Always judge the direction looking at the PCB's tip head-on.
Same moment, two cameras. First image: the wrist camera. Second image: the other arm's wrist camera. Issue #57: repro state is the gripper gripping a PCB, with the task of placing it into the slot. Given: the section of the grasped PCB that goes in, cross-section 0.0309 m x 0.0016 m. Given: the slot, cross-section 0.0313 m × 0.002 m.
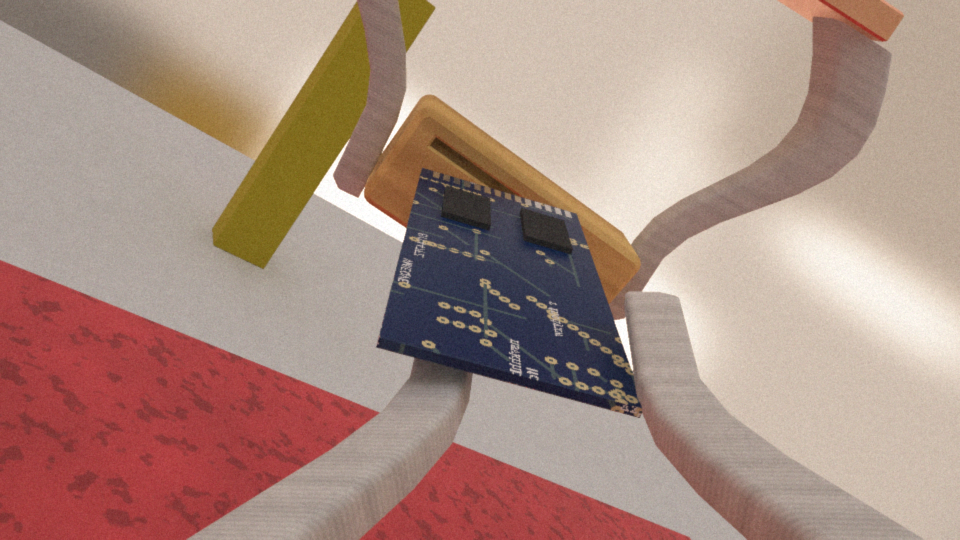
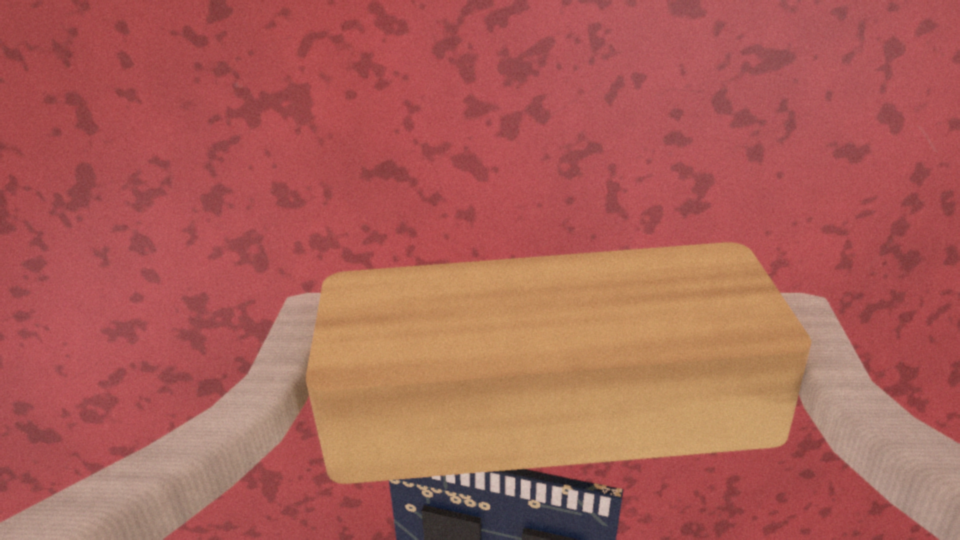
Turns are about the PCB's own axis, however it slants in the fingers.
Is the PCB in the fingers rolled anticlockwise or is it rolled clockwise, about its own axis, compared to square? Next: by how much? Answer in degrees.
anticlockwise, 20 deg
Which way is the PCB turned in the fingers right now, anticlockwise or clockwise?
anticlockwise
